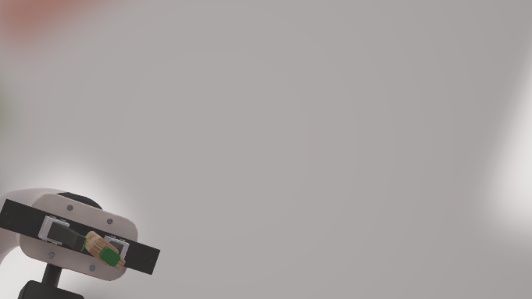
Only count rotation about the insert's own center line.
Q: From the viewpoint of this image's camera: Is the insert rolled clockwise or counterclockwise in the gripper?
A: clockwise
